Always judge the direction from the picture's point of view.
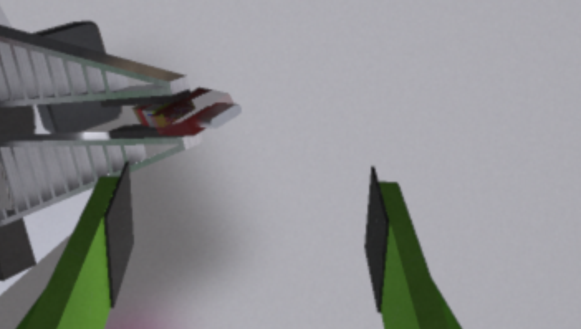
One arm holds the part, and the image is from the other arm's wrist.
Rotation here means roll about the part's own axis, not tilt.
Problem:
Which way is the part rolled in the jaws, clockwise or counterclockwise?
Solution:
Counterclockwise
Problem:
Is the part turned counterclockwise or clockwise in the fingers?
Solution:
Counterclockwise
